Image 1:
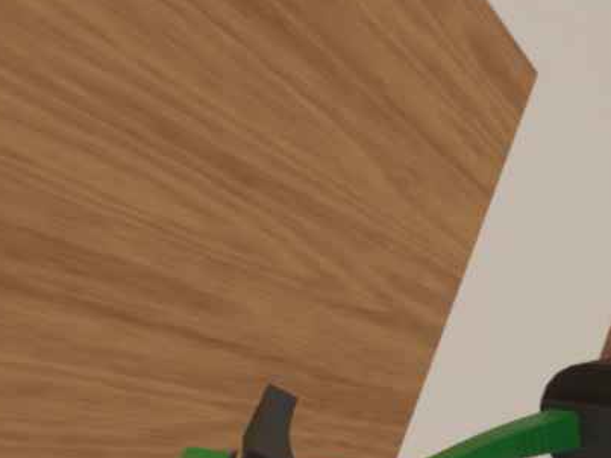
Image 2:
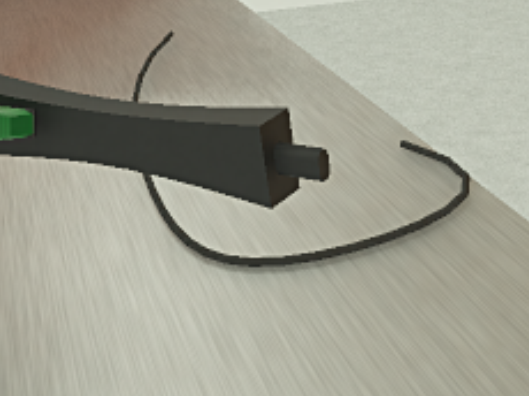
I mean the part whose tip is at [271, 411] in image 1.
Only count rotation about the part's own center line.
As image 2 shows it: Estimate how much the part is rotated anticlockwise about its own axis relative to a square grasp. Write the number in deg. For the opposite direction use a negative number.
17
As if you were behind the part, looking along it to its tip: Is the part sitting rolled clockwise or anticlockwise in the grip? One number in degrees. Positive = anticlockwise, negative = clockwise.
-17
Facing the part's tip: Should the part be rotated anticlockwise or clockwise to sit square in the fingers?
clockwise
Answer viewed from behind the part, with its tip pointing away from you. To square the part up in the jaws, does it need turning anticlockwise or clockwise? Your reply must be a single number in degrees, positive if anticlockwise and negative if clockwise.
17
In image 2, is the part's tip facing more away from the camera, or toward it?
toward
